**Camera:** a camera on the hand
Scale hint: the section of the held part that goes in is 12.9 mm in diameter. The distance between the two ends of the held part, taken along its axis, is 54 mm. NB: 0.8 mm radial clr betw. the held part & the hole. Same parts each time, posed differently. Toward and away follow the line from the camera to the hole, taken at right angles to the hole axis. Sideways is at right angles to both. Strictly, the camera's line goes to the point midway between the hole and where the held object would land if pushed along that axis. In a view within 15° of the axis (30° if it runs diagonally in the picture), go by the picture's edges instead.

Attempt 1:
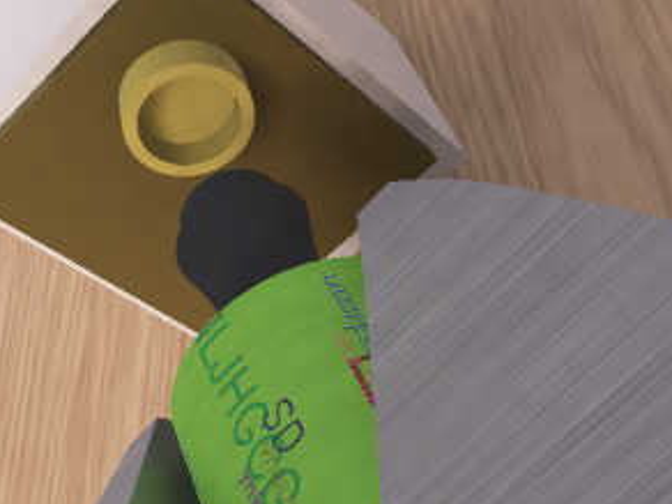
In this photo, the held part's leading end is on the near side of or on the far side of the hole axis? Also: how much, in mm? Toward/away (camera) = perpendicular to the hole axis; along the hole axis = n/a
1 mm to the near side
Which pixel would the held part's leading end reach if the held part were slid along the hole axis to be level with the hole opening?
x=202, y=109
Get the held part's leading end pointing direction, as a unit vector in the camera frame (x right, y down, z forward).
[-0.31, -0.55, 0.77]

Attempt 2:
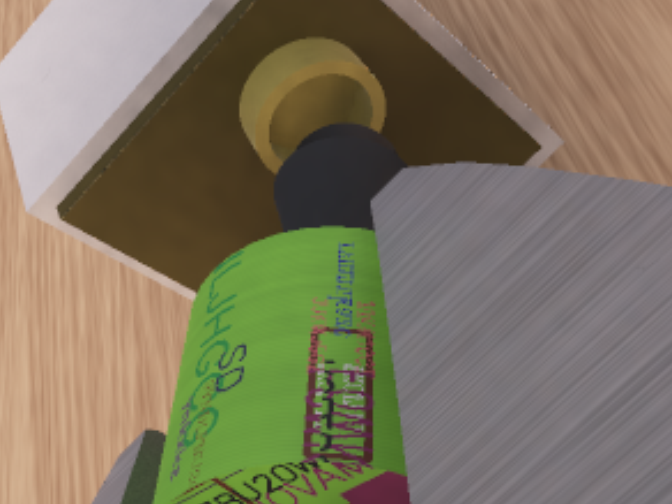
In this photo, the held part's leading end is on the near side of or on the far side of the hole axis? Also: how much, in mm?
4 mm to the near side
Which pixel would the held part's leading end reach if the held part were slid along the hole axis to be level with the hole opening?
x=305, y=108
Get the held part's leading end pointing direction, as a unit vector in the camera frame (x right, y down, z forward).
[0.10, -0.62, 0.77]

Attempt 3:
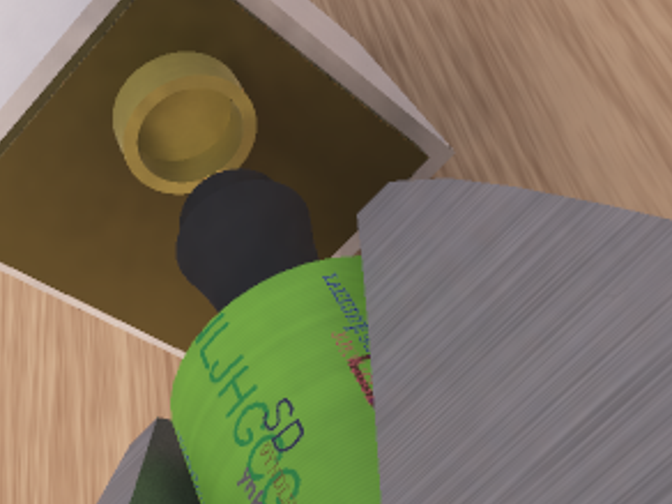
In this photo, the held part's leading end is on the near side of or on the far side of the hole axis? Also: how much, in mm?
0 mm
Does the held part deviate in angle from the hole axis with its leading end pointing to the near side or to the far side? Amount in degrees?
0 deg
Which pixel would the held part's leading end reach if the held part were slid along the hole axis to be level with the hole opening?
x=191, y=136
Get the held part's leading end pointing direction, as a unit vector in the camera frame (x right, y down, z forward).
[-0.31, -0.55, 0.77]

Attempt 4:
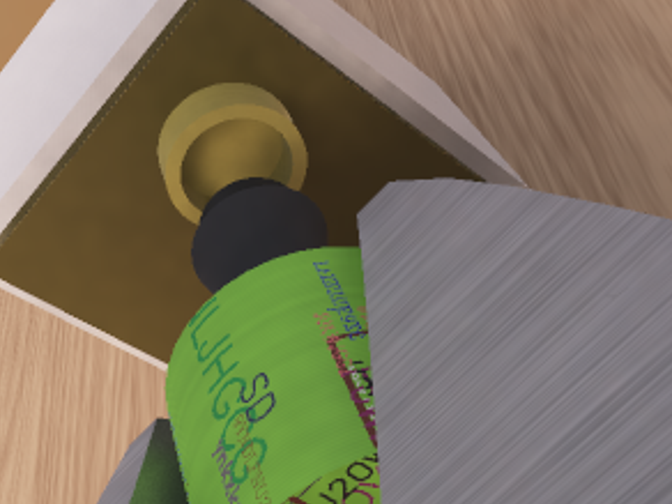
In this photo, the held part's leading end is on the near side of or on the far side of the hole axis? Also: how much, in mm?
2 mm to the far side
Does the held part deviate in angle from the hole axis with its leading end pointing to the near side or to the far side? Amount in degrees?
0 deg
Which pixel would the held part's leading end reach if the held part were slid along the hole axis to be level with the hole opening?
x=236, y=188
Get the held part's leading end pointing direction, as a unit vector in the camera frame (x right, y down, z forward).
[-0.22, -0.50, 0.84]

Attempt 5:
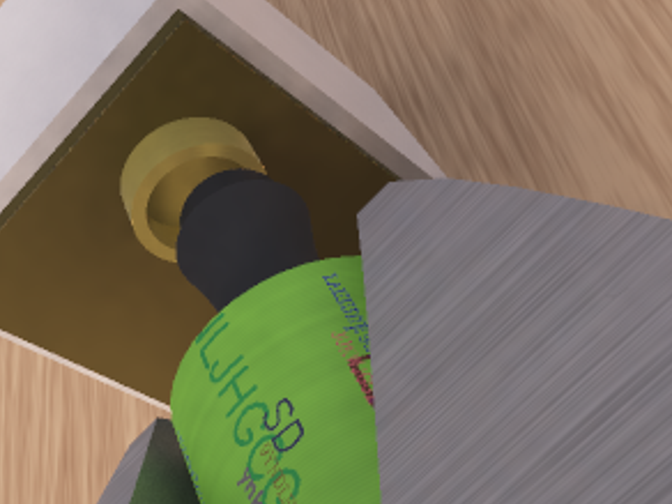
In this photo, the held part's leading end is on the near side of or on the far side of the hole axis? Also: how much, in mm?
3 mm to the near side
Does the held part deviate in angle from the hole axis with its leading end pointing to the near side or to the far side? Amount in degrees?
1 deg to the near side
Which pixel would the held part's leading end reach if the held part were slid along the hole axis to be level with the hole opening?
x=212, y=177
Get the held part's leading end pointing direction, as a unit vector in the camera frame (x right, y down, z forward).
[-0.31, -0.55, 0.77]

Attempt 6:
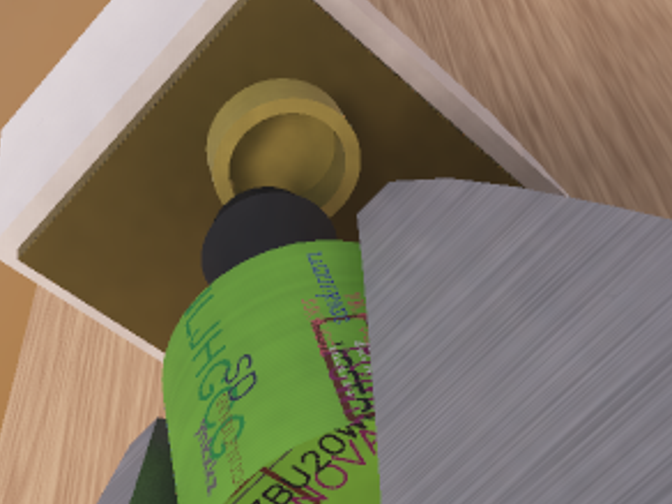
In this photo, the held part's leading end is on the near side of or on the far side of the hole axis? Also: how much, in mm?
5 mm to the far side
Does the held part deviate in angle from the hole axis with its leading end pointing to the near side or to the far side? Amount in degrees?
0 deg
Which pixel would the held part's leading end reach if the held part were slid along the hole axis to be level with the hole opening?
x=258, y=221
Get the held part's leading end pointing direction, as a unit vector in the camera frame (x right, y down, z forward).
[-0.16, -0.45, 0.88]

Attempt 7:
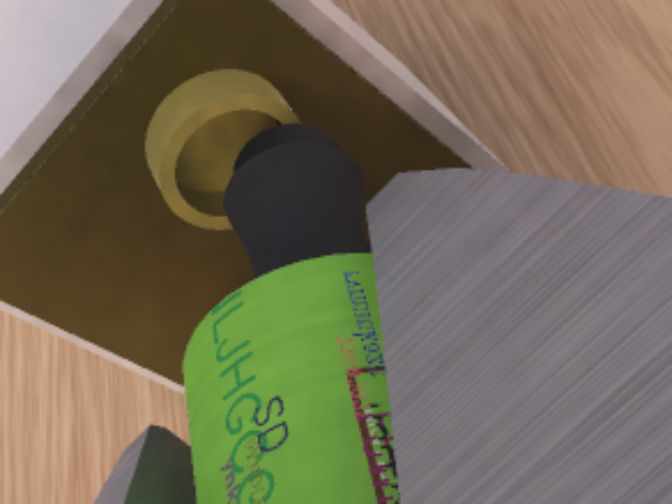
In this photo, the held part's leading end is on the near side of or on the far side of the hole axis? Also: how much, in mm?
3 mm to the far side
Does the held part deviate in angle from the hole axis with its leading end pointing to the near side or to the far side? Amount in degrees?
3 deg to the near side
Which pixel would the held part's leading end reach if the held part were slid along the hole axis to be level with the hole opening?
x=282, y=156
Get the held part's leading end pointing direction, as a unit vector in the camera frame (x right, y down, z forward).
[-0.13, -0.68, 0.72]
